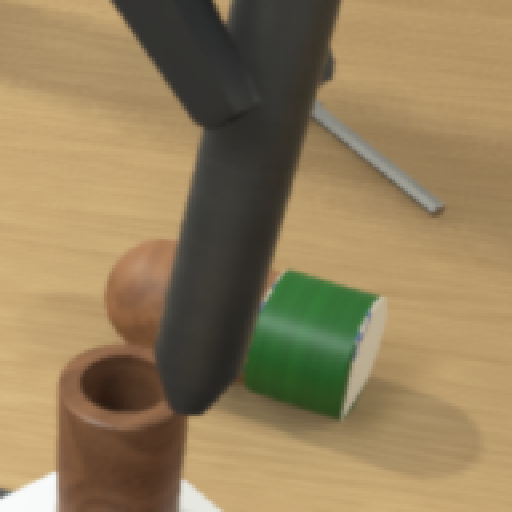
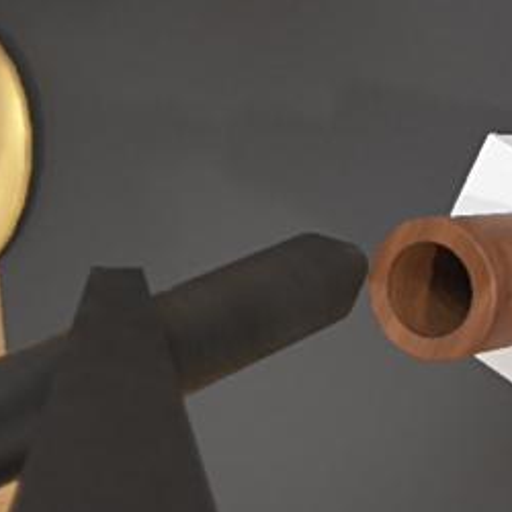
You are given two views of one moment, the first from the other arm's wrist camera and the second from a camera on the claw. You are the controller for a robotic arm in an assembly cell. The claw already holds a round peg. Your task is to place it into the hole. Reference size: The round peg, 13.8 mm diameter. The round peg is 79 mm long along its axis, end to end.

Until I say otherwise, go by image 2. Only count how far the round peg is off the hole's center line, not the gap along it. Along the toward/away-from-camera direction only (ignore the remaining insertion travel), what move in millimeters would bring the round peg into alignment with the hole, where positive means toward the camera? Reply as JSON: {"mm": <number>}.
{"mm": 11}
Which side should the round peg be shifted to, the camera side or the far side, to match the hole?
The camera side, 11 mm.
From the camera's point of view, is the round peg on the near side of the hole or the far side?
The far side.
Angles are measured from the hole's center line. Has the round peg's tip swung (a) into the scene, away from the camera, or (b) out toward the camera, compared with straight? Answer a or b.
b
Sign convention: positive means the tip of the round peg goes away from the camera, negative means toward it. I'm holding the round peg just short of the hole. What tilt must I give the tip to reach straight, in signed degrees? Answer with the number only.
5
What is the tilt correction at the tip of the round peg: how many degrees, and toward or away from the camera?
5° away from the camera
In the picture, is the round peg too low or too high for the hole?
It's too high in the picture.
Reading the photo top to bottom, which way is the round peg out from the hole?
Toward the top
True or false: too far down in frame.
False
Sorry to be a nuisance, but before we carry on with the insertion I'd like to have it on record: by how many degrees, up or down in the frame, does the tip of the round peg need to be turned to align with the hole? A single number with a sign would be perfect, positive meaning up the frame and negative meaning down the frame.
-12°
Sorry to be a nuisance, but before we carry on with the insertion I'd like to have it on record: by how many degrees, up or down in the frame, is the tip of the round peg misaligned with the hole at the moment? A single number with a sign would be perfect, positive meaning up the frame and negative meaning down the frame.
+12°
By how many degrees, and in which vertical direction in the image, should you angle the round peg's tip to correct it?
12° down
